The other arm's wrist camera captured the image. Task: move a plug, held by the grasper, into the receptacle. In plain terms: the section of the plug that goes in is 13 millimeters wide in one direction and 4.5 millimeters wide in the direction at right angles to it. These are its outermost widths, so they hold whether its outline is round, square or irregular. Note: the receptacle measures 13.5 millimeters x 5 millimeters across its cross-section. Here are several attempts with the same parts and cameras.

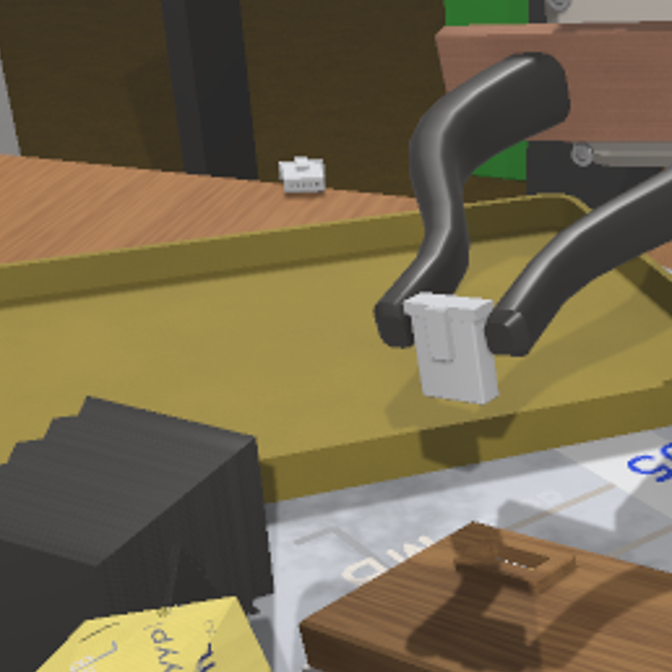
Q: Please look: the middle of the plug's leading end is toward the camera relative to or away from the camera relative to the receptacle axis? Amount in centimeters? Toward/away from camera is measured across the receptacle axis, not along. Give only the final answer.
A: Away, 0.28 cm
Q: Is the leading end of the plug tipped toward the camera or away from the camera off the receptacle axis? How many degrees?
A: 0°
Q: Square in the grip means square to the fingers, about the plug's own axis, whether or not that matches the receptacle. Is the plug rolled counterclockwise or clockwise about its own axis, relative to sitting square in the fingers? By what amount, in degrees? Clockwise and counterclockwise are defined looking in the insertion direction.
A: Clockwise, 11°
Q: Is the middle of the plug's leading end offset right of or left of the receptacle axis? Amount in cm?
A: Left, 0.48 cm
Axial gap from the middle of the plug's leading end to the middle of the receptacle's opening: 2.89 cm

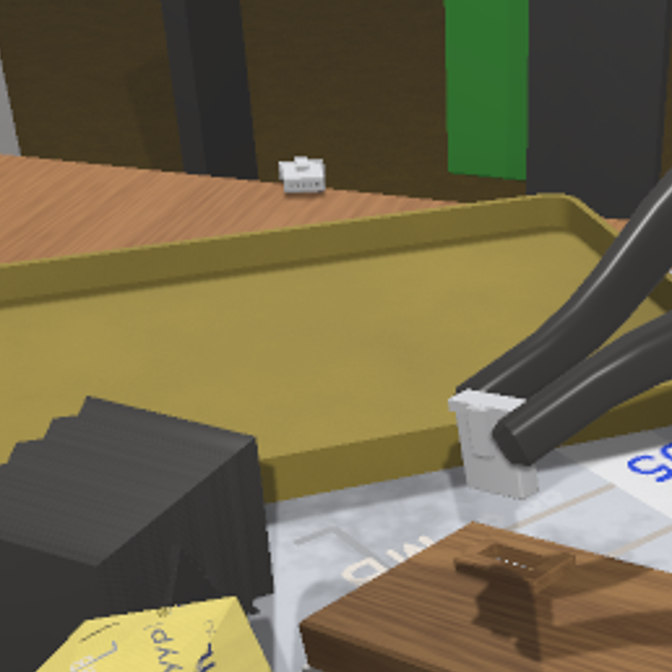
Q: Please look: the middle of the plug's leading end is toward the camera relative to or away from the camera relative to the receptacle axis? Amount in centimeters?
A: Toward, 0.01 cm
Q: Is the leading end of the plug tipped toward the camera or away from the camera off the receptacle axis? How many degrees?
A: 0°
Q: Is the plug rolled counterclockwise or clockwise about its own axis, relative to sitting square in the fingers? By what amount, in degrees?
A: Counterclockwise, 27°
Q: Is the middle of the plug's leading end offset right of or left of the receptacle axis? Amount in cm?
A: Left, 0.01 cm
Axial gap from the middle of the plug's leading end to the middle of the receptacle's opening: 1.27 cm

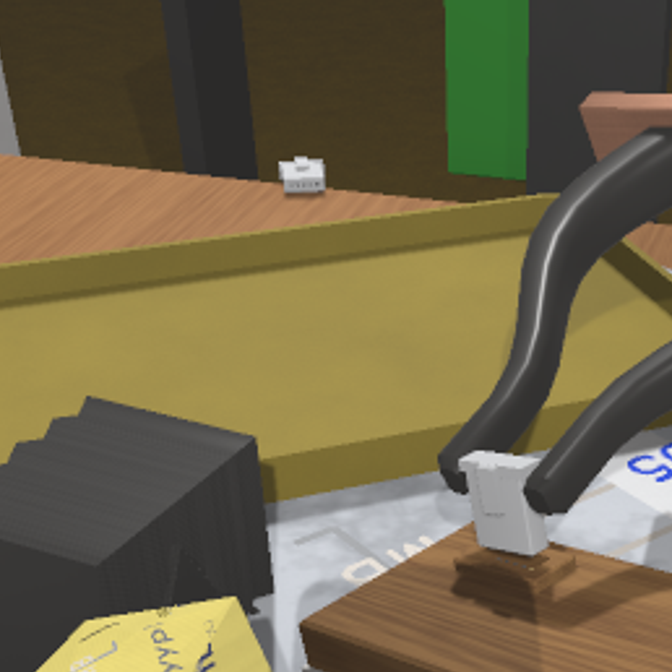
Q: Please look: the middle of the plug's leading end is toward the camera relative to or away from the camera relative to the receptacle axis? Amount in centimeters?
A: Toward, 0.17 cm
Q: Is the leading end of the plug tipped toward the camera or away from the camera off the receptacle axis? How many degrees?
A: Toward, 4°
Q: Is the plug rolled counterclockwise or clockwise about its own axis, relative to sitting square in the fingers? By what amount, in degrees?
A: 0°
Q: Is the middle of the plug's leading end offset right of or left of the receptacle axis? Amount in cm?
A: Right, 0.02 cm
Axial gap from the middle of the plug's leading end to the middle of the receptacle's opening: 0.25 cm
